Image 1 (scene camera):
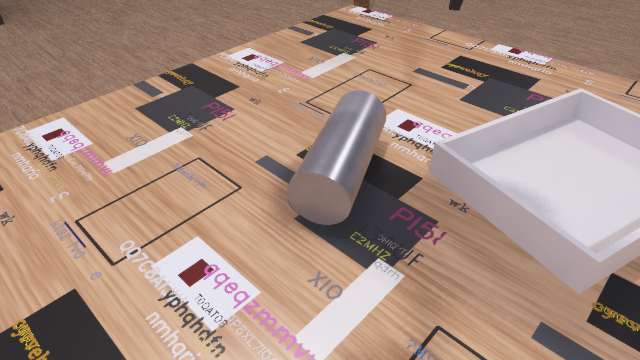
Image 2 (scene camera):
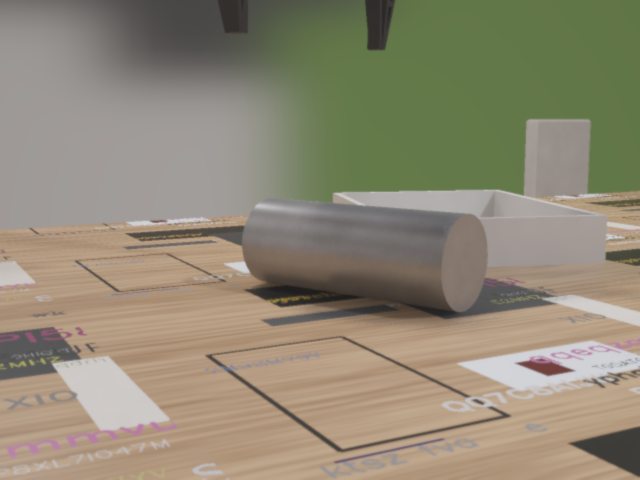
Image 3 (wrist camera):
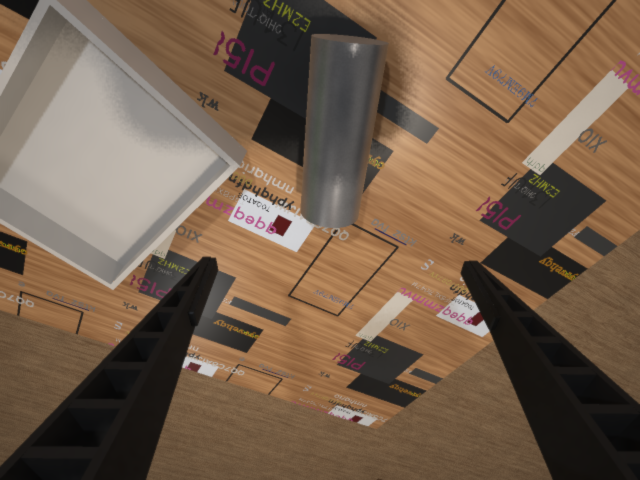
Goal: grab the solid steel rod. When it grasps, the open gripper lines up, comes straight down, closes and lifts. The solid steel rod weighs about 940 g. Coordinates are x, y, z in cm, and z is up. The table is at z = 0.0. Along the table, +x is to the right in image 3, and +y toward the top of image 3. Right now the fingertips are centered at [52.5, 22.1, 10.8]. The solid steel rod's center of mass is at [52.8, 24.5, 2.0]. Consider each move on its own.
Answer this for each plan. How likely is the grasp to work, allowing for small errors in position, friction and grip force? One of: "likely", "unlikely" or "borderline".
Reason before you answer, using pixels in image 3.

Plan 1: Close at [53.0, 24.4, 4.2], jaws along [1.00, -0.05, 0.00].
Open fingertips: [248, 149] and [438, 158]
Their height above the table: 4.2 cm
Way in: clear.
Between the pads: nothing. They close 0.3 cm short of it.
Answer: unlikely

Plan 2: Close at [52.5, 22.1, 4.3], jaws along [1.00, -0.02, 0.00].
Open fingertips: [245, 191] and [423, 194]
Their height above the table: 4.3 cm
Way in: clear.
Between the pads: nothing. They close 0.4 cm short of it.
Answer: unlikely
